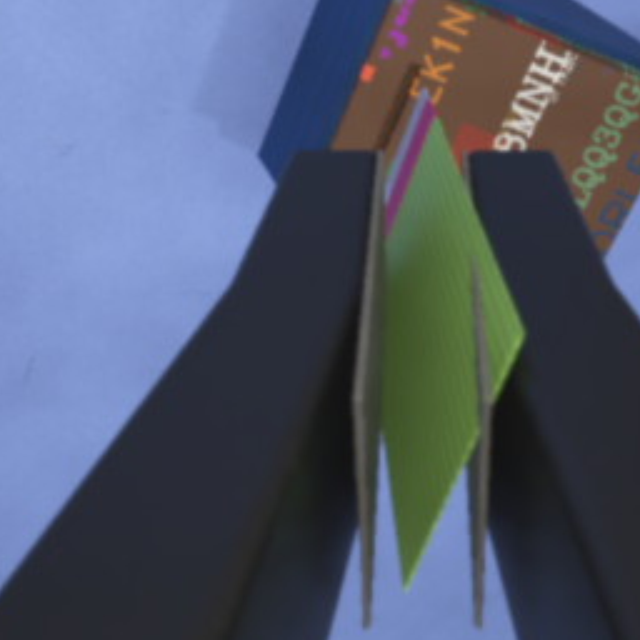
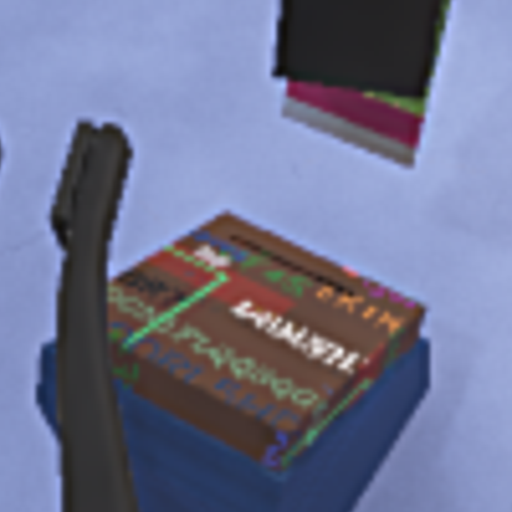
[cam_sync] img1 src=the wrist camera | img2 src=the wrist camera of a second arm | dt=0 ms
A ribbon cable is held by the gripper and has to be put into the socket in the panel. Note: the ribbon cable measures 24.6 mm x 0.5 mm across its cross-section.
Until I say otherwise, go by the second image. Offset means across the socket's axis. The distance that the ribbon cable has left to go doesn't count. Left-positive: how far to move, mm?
4.5 mm
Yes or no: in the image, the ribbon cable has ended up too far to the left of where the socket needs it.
No
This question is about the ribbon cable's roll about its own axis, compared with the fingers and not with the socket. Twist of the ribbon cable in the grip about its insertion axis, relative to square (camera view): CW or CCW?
CW
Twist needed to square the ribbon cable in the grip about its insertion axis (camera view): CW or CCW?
CCW
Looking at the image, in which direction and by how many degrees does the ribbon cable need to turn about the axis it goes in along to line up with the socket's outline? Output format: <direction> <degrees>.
clockwise 3.0
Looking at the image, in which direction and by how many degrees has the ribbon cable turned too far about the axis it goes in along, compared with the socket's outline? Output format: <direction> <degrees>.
counterclockwise 3.0
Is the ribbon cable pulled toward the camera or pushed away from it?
pulled
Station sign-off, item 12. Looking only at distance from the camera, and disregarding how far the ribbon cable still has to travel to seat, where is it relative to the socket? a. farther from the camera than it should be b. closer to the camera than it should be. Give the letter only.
b
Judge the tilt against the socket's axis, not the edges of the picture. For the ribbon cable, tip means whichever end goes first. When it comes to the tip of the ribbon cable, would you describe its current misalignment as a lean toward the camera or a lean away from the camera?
Away
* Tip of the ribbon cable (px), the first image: (390, 175)
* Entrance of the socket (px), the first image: (383, 139)
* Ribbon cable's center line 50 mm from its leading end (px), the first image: (453, 440)
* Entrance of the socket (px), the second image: (290, 263)
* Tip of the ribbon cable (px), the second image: (346, 141)
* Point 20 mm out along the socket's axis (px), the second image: (313, 163)
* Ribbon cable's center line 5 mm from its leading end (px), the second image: (351, 116)
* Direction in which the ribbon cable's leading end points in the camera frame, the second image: [-0.21, 0.83, 0.52]
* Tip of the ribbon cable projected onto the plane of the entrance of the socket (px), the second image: (314, 275)
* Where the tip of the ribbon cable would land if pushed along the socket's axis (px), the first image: (396, 111)
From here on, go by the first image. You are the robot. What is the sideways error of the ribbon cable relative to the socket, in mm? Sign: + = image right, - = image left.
+1.4 mm
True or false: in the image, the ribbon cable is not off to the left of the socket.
True
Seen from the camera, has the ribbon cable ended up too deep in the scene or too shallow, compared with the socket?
Too shallow
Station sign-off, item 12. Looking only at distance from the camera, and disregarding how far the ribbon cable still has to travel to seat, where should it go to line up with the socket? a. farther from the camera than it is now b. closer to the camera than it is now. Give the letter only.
a
